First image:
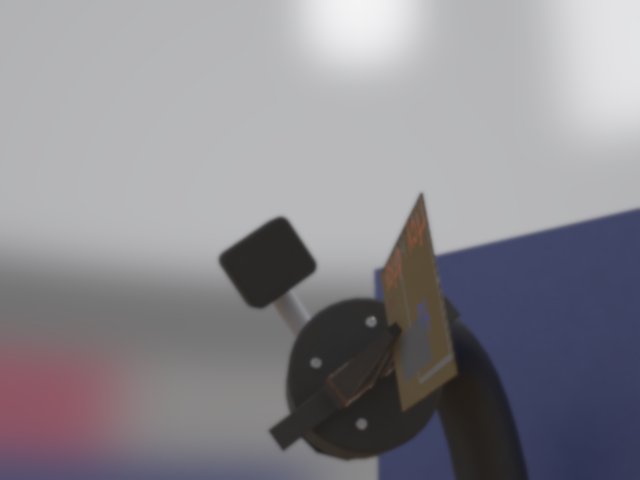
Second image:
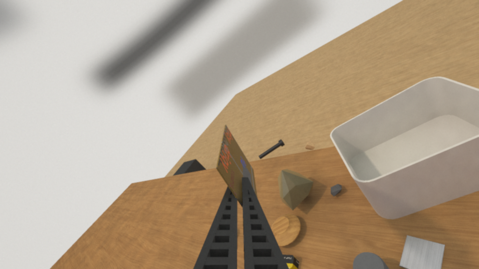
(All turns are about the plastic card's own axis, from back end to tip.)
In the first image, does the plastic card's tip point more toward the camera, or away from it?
Toward
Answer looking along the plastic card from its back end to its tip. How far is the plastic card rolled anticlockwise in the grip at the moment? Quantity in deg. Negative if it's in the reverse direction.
+29.5
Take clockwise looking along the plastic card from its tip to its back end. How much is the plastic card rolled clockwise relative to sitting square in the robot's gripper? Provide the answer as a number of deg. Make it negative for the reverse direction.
+29.5
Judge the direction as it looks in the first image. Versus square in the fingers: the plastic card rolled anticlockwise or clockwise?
Clockwise
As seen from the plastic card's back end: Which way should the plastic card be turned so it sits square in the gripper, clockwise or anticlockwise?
Clockwise
